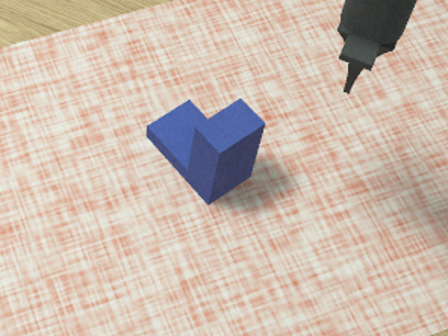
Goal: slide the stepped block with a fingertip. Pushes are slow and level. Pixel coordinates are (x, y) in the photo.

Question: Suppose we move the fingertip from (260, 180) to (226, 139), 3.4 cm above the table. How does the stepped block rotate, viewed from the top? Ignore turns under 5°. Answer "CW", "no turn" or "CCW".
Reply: CCW

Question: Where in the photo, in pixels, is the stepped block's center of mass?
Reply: (213, 149)
